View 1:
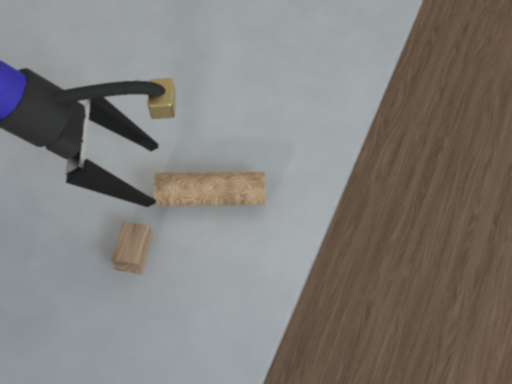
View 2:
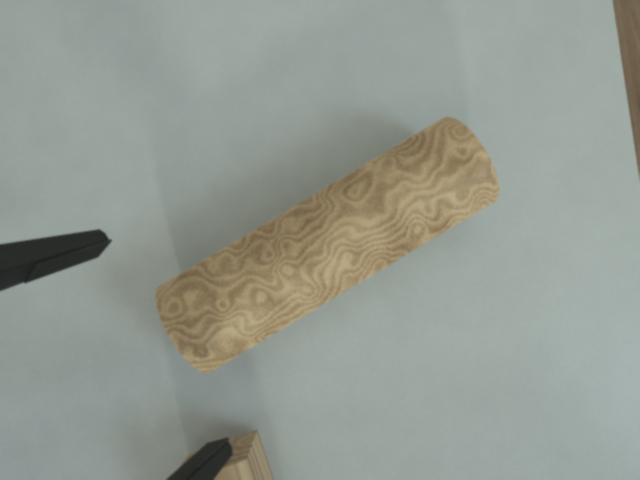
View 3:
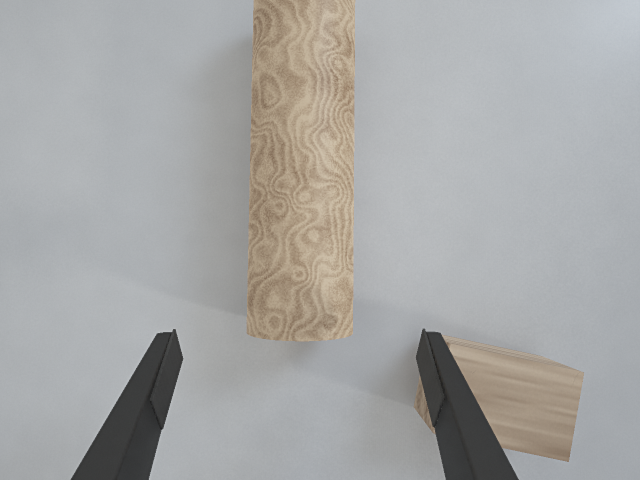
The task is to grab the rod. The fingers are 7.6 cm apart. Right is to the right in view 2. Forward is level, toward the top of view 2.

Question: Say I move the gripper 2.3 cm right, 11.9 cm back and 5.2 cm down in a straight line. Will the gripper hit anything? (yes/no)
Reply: yes
